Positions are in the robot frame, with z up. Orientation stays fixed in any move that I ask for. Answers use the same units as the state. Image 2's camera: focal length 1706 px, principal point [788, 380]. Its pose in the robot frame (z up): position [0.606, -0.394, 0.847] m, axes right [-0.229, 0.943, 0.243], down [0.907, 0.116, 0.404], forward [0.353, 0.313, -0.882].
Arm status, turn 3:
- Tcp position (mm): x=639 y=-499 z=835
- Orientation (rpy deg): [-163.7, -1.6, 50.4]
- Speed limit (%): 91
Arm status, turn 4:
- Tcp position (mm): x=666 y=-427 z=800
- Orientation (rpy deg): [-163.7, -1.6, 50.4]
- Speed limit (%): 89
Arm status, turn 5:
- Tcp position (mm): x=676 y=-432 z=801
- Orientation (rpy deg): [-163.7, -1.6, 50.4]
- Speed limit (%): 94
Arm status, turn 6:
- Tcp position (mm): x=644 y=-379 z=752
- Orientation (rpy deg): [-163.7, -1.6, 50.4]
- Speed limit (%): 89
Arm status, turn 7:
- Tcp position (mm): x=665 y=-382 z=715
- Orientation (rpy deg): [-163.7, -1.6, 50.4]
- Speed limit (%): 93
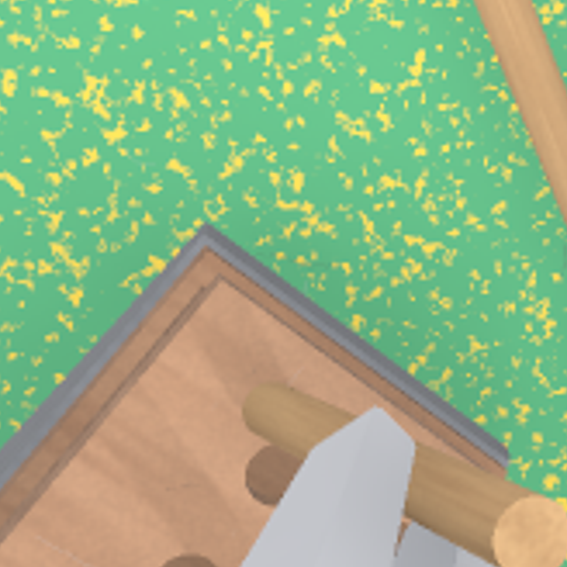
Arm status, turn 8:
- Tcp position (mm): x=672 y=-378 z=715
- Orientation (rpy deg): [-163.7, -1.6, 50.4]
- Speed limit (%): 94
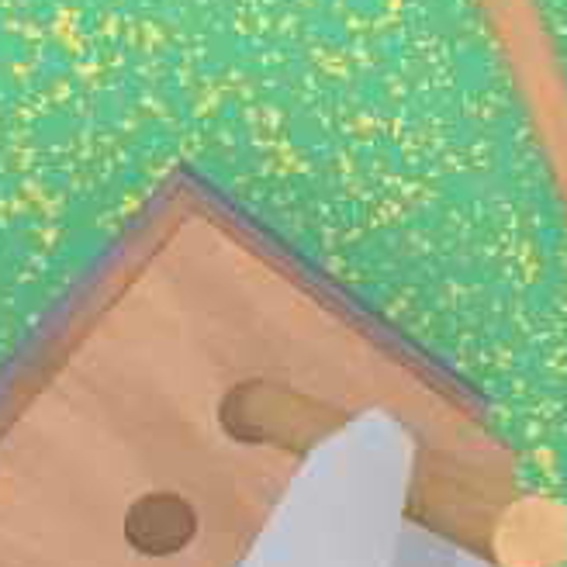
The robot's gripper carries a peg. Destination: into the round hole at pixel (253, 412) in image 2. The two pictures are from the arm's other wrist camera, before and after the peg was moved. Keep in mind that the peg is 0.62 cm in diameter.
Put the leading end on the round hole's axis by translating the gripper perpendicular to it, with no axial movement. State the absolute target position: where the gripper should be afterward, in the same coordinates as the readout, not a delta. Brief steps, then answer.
Now at x=672 y=-378 z=715
Move by x=1 y=-2 z=0
x: 672 + 1 = 673
y: -378 - 2 = -380
z: 715 + 0 = 715
Final answer: x=673 y=-380 z=715
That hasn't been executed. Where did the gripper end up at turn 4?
x=666 y=-427 z=800
